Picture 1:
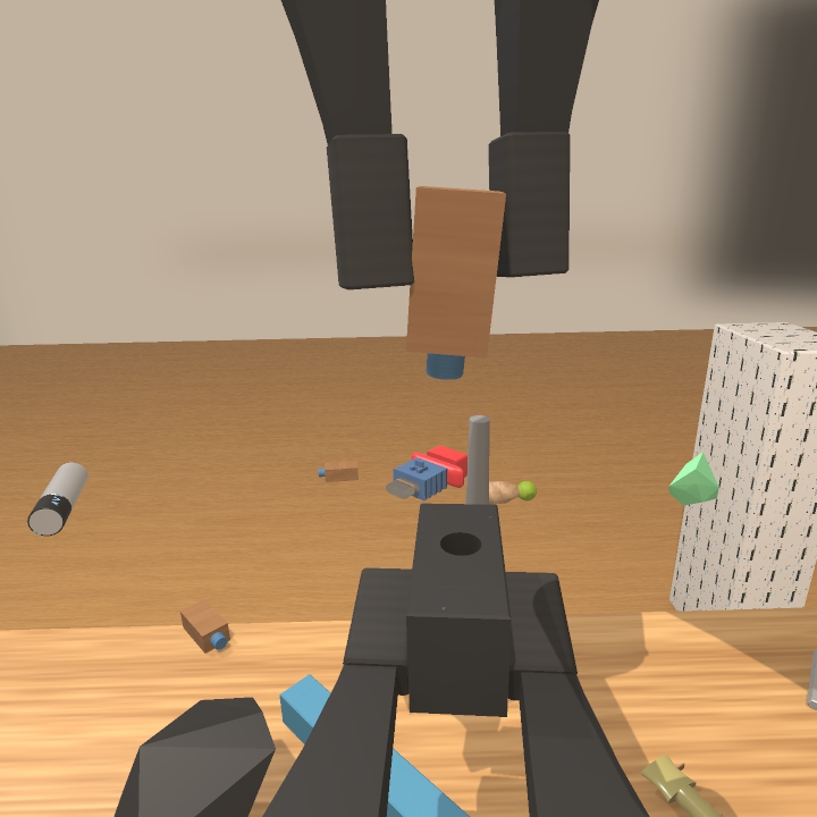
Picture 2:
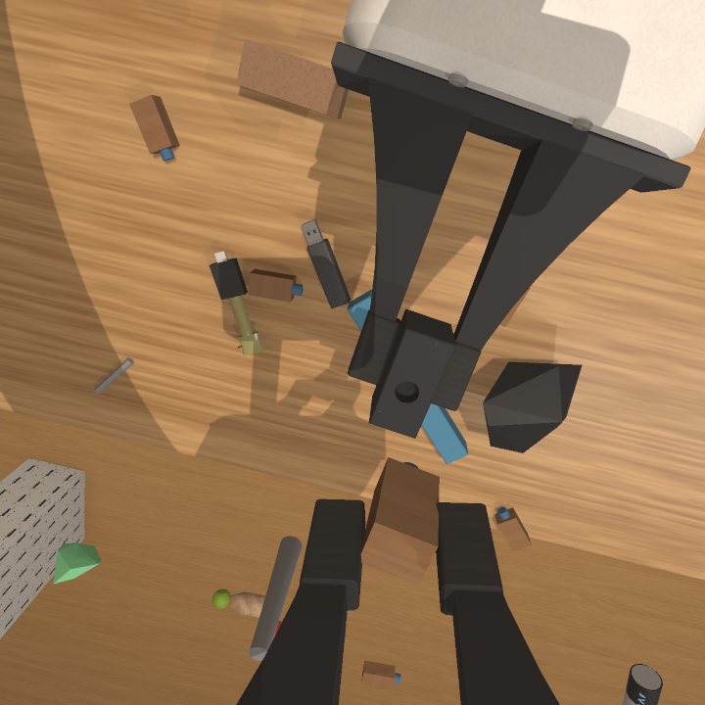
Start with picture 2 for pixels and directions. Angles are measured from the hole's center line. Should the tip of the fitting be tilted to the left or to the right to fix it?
The tip should be tilted to the left.

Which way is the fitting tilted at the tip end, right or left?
Right

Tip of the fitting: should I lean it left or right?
Left.

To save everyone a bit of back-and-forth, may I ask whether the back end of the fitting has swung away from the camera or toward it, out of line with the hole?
Toward

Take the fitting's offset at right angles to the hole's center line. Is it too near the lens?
No

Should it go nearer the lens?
Yes

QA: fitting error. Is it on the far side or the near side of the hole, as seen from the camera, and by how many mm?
Far side, 8 mm
